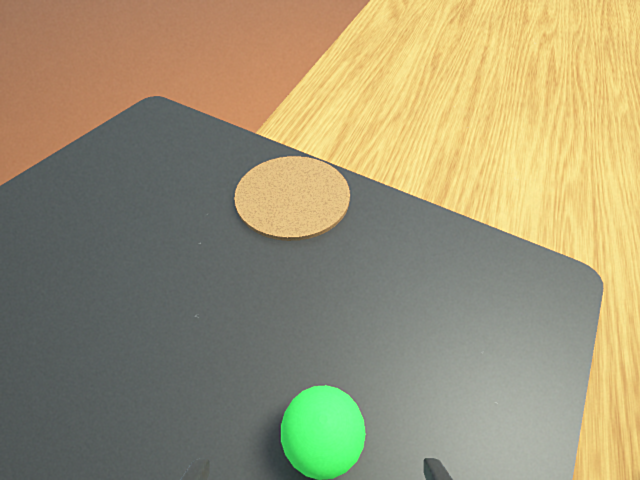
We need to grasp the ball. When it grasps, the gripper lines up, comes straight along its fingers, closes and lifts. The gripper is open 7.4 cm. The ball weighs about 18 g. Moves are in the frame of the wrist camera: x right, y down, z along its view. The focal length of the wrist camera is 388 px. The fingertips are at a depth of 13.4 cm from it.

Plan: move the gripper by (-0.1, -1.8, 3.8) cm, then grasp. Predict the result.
The fingers miss it, and close on air.

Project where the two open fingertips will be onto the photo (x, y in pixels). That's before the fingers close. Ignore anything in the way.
(232, 376) and (398, 375)

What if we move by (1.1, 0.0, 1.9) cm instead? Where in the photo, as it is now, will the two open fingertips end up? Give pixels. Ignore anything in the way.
(251, 438) and (438, 437)
